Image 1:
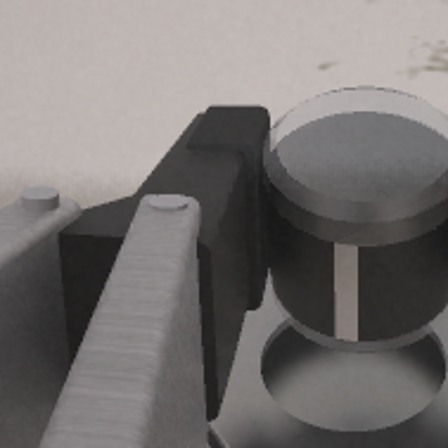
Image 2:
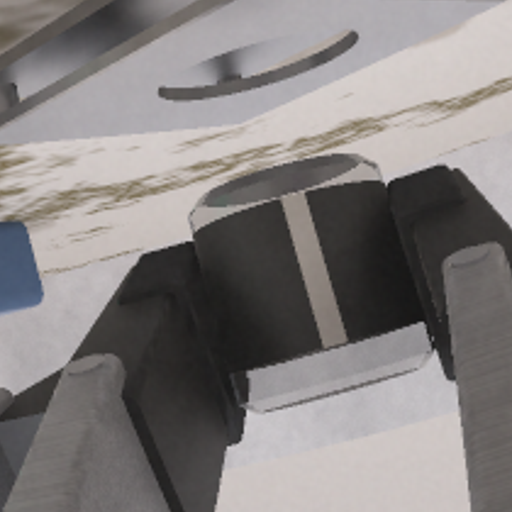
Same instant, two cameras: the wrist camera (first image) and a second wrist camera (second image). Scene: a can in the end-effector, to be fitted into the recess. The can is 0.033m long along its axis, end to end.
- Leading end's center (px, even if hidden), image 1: x=364, y=290
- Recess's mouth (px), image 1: x=353, y=361
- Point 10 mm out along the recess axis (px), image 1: x=353, y=322
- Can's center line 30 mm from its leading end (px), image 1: x=365, y=155
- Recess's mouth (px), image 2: x=258, y=67
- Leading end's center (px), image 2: x=280, y=181
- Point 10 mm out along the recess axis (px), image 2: x=277, y=128
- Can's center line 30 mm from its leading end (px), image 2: x=335, y=373
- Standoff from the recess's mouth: 17.9 mm
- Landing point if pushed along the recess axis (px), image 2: x=247, y=70
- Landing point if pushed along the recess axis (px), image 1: x=364, y=361
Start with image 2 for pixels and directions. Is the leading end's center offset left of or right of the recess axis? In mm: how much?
Left, 1.8 mm
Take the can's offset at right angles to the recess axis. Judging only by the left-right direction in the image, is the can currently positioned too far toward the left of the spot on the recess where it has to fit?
Yes
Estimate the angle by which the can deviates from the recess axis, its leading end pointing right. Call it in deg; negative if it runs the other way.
+1
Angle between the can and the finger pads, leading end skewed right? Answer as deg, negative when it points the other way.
0
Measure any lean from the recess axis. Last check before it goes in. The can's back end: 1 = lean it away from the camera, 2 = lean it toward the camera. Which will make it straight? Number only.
1
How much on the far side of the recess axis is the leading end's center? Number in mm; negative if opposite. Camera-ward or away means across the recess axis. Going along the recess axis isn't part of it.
+0.2
